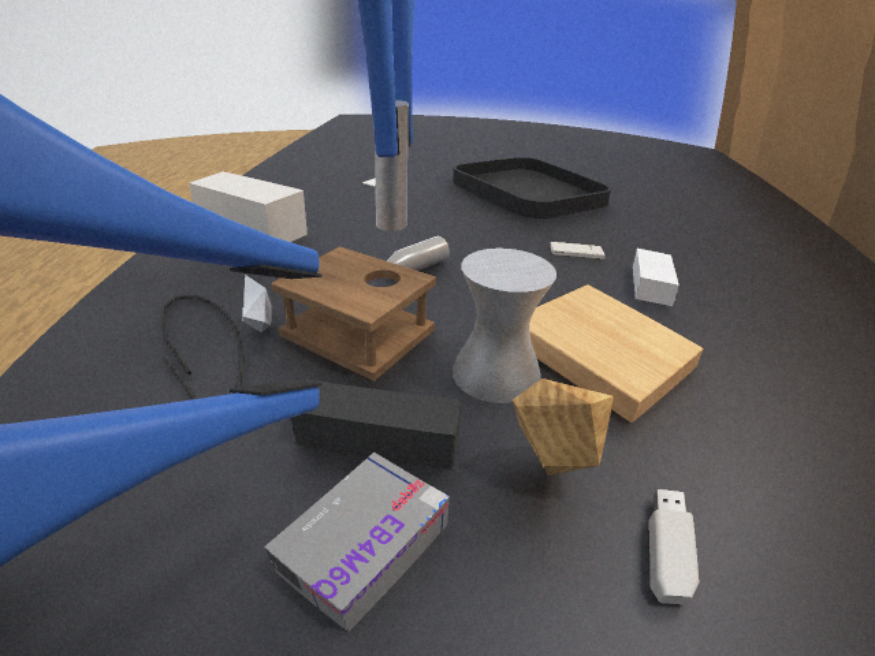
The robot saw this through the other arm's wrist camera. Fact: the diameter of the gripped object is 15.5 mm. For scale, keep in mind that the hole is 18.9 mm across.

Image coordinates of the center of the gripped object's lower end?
(391, 224)

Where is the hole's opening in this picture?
(382, 278)

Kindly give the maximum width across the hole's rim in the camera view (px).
36

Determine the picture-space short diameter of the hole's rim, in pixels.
17

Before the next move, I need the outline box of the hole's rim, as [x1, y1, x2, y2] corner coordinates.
[364, 270, 400, 287]

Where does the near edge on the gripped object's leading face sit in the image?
(391, 230)

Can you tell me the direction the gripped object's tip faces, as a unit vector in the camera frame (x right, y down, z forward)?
[-0.03, 0.80, 0.60]

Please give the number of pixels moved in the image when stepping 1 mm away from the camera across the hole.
0.9

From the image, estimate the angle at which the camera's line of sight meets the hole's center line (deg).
62.0

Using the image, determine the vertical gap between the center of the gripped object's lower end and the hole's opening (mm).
28.3

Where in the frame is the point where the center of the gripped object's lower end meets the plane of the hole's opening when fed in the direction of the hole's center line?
(392, 274)

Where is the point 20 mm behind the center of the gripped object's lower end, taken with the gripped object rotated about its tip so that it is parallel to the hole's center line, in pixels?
(391, 186)

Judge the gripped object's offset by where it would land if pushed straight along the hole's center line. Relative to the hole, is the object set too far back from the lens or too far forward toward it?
Too far back from the lens, 4.0 mm.

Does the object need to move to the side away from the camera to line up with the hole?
No

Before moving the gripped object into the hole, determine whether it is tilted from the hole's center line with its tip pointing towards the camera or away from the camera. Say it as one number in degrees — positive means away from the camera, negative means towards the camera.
3.2
